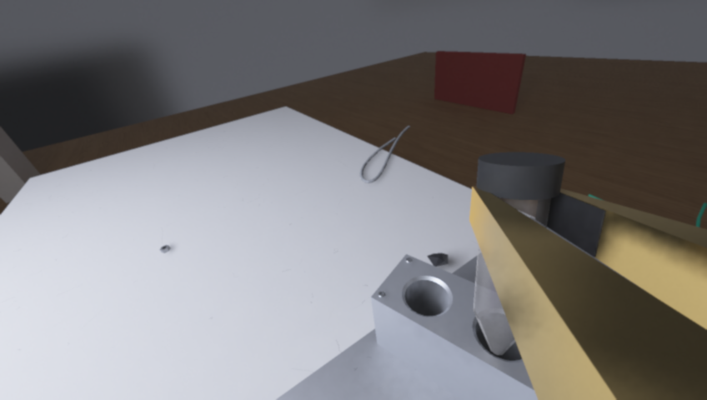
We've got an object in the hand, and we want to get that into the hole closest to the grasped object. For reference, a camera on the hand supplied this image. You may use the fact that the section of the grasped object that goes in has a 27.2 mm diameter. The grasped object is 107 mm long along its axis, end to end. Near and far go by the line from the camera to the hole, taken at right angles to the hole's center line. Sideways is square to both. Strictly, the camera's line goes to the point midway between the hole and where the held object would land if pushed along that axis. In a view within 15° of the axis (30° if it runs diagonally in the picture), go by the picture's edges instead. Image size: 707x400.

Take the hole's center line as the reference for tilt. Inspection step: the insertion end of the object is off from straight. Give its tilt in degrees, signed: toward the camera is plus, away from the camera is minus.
14°

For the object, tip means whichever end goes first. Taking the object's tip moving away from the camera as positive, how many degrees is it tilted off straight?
-14°

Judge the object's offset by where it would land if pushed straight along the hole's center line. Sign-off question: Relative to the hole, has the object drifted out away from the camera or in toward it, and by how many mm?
In toward the camera, 12.6 mm

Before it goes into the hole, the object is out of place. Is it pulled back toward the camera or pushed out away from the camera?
Pulled back

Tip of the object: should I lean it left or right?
Left.

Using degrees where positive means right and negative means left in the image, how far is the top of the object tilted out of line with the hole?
-7°

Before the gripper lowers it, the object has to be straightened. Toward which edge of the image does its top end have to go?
Right
